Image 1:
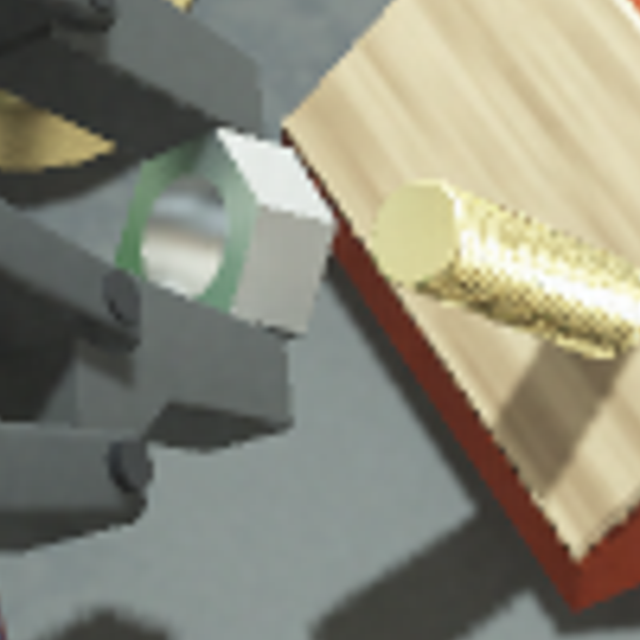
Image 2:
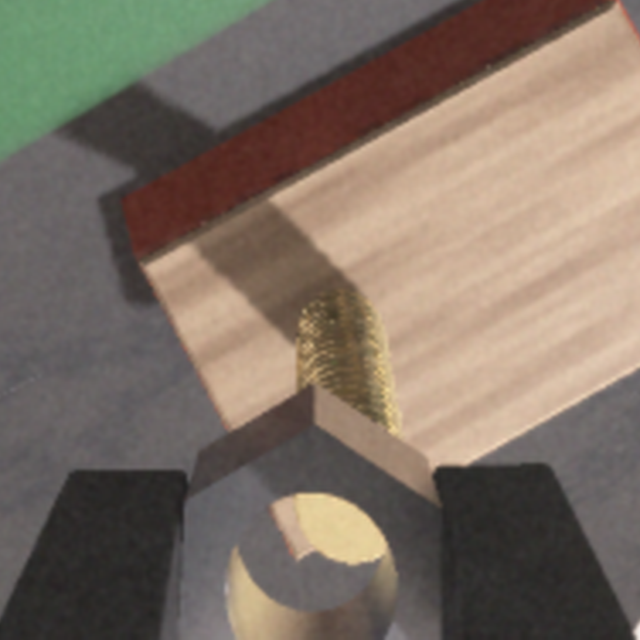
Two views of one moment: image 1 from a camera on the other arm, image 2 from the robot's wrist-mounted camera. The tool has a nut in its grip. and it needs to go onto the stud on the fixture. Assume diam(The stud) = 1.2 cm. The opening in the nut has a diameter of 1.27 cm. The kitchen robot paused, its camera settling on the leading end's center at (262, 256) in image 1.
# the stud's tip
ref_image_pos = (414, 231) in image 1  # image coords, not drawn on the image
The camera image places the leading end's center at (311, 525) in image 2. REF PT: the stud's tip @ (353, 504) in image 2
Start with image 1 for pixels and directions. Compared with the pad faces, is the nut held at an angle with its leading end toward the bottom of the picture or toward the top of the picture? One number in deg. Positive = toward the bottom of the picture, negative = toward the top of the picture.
0

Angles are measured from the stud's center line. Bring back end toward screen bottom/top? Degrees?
Toward screen top, 5°

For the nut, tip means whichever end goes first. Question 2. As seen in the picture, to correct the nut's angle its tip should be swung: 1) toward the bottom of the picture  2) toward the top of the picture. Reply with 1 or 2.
1

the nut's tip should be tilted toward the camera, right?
no

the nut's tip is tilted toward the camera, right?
yes

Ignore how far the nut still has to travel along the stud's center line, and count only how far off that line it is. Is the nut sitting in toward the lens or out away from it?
out

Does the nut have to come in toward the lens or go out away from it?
in

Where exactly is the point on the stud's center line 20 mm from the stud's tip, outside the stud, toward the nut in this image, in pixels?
(295, 184)

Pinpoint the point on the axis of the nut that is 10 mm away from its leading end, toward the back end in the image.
(185, 239)

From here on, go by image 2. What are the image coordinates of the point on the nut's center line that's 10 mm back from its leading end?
(311, 586)

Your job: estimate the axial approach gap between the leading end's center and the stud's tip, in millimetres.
16

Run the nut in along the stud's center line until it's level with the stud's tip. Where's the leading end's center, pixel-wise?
(310, 423)

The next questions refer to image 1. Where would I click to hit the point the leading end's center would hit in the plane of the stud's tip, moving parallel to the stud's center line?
(358, 291)

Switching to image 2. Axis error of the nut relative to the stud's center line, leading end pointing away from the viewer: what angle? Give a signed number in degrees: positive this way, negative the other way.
9

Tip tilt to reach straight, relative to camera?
9° toward the camera.
